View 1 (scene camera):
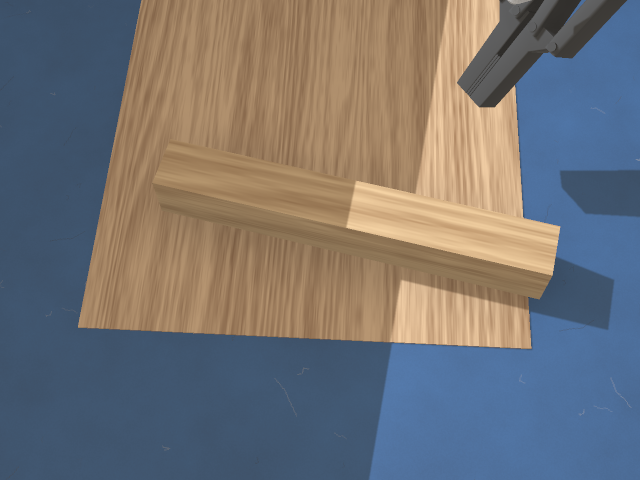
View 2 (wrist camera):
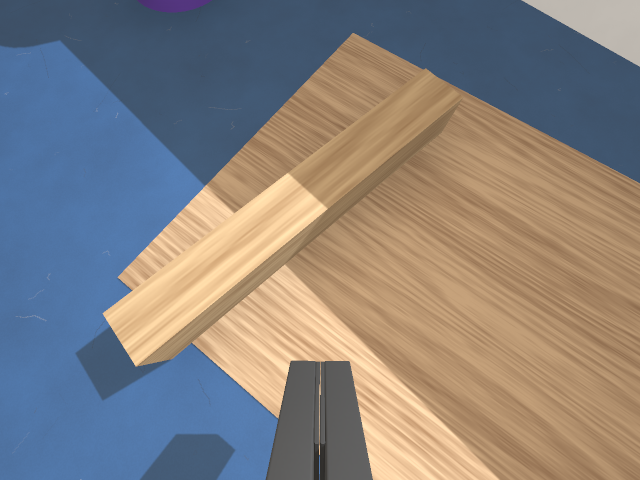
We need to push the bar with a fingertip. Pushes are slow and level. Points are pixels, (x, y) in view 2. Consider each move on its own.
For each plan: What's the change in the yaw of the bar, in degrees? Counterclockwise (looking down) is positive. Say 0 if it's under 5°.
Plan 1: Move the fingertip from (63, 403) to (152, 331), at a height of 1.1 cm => 0
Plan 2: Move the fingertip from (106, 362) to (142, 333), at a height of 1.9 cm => 0
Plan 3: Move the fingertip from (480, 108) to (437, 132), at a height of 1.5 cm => 0
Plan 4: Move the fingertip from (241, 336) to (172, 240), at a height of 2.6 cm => -22
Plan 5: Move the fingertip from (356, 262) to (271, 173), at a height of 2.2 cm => -25
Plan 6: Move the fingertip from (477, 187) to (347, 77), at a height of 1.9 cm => 31
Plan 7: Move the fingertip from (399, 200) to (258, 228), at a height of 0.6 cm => 0
